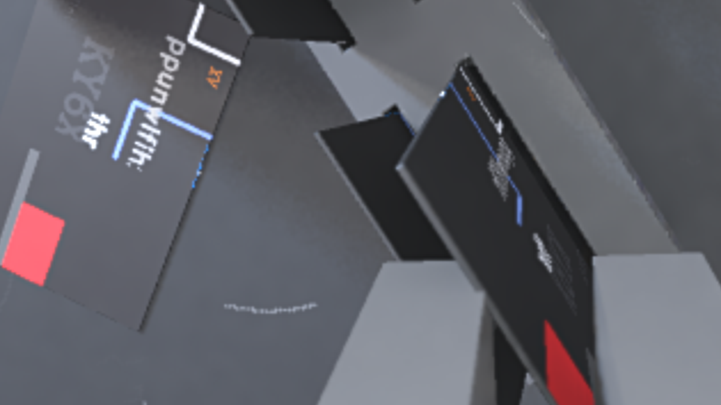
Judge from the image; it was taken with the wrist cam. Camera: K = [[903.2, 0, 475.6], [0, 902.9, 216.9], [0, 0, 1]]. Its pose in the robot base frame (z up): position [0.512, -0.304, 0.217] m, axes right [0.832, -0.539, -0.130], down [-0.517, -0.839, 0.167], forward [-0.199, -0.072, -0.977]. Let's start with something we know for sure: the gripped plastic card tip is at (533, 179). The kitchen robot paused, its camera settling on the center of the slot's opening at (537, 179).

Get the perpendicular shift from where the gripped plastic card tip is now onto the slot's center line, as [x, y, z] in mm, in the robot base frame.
[0.3, -0.6, 0.0]

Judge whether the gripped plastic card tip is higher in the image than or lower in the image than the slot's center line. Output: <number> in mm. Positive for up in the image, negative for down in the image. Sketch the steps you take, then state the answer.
Tip at (533, 179), slot at (537, 179)
Gap along the axis ≈ 3.9 mm
Pushed straight in, it lands at (534, 177)
Its miss has a component of 1.8 px up in the image
Scale that way ≈ 4.92 px/mm
Offset = 1.8 / 4.92 = 0.4 mm
Answer: 0.4

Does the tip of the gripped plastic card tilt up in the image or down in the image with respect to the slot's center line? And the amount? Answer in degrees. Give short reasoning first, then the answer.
Tip at (533, 179)
50 mm back along its center line: (534, 264)
If it were straight, that would be at (509, 224)
The difference has a component of 40.7 px down in the image
At about 6.8 px/mm, that's 40.7 / 6.8 = 6.0 mm
Its back end leans asin(6.0 / 50) = 7° that way, so its tip points up in the image
Answer: up, 7°

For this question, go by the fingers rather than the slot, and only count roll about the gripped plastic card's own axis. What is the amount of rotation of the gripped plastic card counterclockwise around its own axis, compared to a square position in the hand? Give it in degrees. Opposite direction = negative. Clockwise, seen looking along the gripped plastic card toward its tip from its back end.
29

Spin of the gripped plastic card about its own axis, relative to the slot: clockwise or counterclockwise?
clockwise

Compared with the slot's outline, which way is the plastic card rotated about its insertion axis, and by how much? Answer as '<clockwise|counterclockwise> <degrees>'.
clockwise 2

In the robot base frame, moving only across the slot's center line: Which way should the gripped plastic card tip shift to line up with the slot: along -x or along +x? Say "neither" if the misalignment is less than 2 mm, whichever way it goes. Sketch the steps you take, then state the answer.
Move right ≈ 0.6 mm, along [0.84, -0.54, 0.00]
Move down in the image ≈ 0.4 mm, along [-0.54, -0.84, 0.00]
x: 0.6 × 0.84 + 0.4 × -0.54 = 0.3 mm
Answer: neither

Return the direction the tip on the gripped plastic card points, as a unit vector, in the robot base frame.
[0.00, 0.14, -0.99]

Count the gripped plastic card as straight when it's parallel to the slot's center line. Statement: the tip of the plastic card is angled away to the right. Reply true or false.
false
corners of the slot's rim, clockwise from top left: (455, 65), (469, 56), (617, 291), (604, 299)
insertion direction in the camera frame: [0.13, -0.17, 0.98]
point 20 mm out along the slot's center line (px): (530, 193)
